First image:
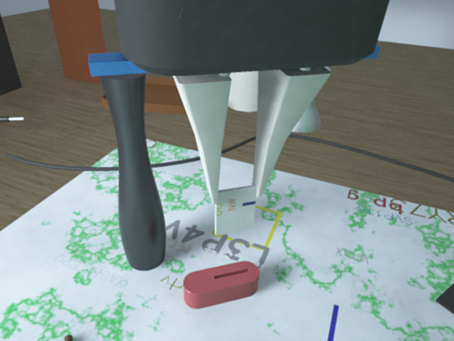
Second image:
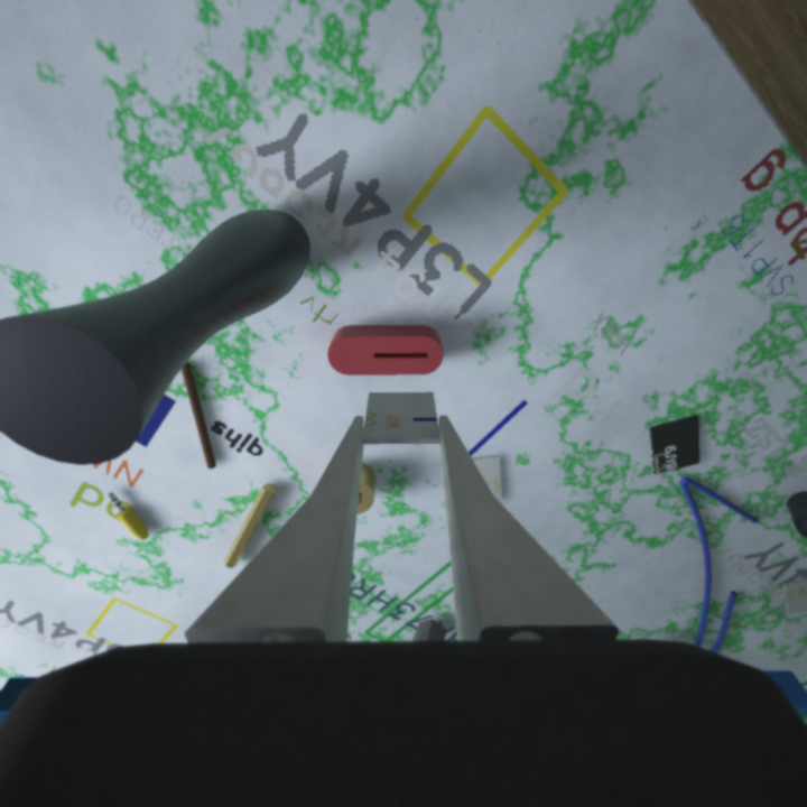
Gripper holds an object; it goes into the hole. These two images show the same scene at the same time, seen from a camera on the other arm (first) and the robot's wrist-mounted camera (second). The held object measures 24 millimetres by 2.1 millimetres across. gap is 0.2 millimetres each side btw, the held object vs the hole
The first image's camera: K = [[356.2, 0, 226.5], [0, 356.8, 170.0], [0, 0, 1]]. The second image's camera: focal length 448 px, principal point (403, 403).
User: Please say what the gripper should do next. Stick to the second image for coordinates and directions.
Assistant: It's lined up and straight, so push it straight in.
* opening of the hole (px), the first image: (231, 273)
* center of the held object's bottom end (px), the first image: (234, 230)
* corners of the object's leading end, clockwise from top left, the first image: (214, 233), (251, 226), (253, 228), (215, 235)
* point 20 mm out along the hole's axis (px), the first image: (233, 252)
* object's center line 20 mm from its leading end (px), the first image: (235, 205)
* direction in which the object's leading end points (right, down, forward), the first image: [-0.03, 0.84, 0.54]
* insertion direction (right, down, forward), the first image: [-0.03, 0.84, 0.54]
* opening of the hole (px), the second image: (400, 355)
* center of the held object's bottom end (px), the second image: (401, 394)
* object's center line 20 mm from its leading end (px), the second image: (401, 421)
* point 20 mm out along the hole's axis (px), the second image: (401, 374)
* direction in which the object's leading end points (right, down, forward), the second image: [-0.01, -0.47, 0.88]
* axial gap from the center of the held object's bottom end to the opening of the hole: 38.4 mm
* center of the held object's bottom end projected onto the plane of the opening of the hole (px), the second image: (400, 355)
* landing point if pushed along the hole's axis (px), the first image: (231, 273)
